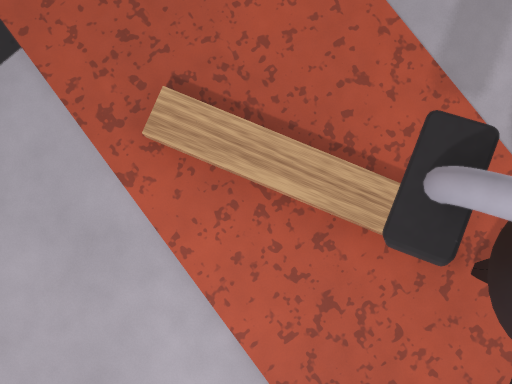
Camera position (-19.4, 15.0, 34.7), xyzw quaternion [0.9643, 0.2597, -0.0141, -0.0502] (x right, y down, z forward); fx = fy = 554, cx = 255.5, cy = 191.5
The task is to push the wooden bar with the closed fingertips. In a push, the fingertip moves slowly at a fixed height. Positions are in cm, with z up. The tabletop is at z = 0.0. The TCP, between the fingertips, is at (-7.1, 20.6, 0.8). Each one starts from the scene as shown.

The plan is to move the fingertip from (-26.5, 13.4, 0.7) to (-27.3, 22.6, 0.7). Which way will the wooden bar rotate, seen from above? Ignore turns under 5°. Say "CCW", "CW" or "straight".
CW

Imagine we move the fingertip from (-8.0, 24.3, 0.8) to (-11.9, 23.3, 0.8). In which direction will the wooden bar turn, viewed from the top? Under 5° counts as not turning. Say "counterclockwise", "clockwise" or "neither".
neither

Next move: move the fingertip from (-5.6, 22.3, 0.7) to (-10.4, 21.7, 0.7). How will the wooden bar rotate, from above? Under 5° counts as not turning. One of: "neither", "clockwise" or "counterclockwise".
neither
